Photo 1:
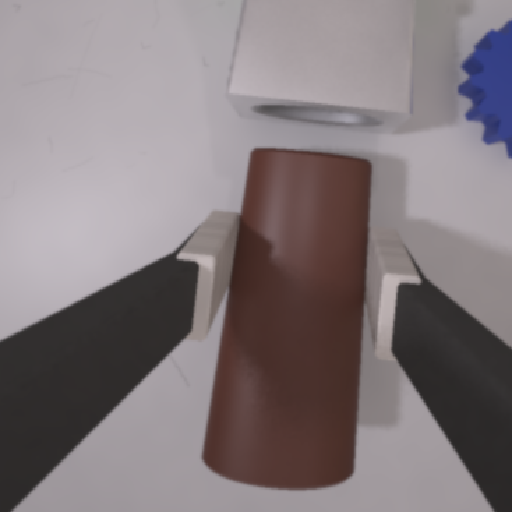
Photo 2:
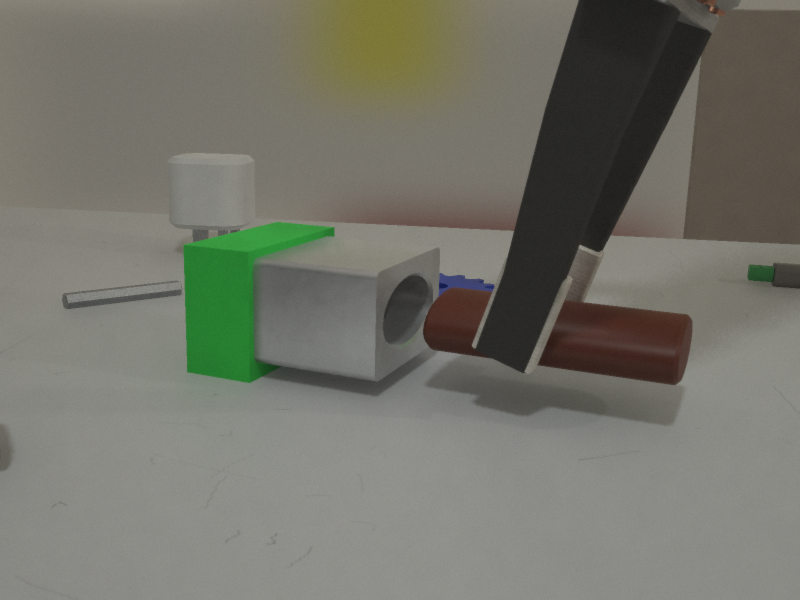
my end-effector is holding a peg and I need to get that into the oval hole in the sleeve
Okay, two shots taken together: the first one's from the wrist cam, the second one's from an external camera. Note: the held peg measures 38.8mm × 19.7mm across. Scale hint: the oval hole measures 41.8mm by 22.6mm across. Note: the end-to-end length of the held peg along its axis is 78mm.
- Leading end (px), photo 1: (312, 154)
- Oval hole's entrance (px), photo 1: (316, 116)
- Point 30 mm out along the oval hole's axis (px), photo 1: (305, 214)
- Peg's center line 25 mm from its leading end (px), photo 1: (302, 240)
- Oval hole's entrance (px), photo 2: (409, 310)
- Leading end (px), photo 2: (443, 317)
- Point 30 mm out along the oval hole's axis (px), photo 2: (495, 321)
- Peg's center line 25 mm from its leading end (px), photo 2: (516, 327)
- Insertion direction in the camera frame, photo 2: [-0.92, -0.11, 0.38]
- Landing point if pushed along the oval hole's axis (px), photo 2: (409, 313)
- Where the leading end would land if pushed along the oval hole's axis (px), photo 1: (316, 116)
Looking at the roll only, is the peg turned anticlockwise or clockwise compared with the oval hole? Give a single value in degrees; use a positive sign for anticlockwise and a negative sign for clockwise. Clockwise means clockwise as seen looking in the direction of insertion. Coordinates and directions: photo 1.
0
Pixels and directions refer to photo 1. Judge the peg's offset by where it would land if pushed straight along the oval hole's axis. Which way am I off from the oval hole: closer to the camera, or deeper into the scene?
Deeper into the scene.
